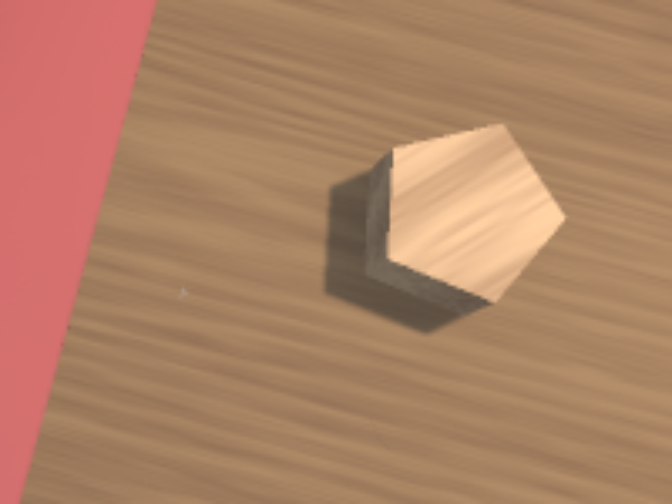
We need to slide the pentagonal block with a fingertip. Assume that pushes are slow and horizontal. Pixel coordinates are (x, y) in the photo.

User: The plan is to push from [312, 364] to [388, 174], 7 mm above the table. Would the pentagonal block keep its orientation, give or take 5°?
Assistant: No
